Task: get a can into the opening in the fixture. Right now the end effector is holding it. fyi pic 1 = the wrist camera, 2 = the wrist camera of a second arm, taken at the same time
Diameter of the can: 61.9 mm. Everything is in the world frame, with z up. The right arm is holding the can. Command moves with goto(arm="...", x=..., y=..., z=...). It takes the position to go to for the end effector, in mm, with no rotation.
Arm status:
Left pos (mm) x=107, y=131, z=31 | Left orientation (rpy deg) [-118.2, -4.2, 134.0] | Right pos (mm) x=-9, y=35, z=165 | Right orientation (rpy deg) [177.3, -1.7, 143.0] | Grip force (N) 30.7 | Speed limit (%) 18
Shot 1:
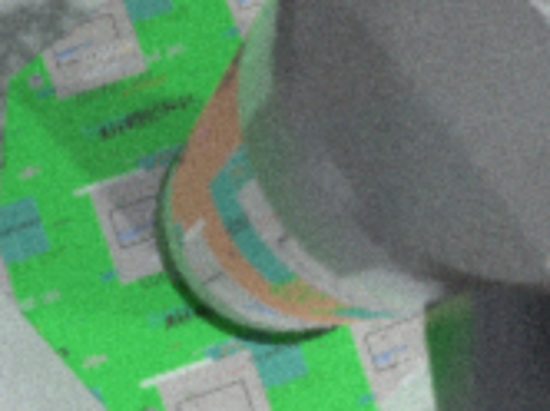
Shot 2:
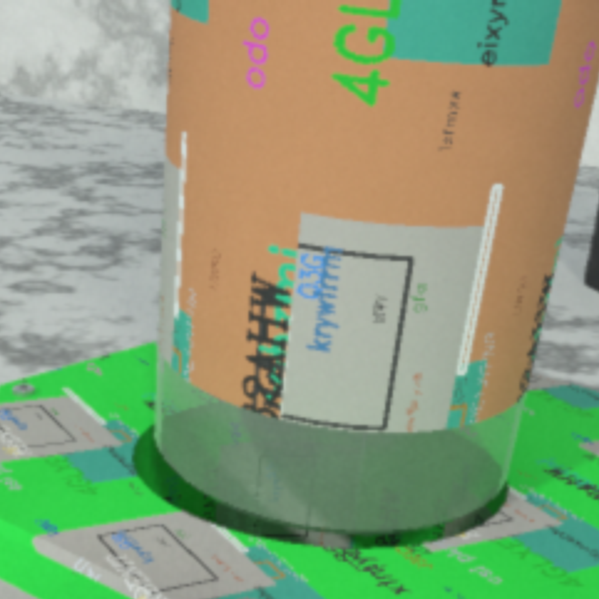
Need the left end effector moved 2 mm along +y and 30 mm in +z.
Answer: goto(arm="left", x=107, y=133, z=61)
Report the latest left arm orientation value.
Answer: [-118.2, -4.2, 134.0]
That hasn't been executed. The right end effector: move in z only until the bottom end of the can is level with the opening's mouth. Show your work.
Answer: Now at x=-9, y=35, z=165
Move by x=0, y=0, z=-3
x: -9 + 0 = -9
y: 35 + 0 = 35
z: 165 - 3 = 162
So: goto(arm="right", x=-9, y=35, z=162)
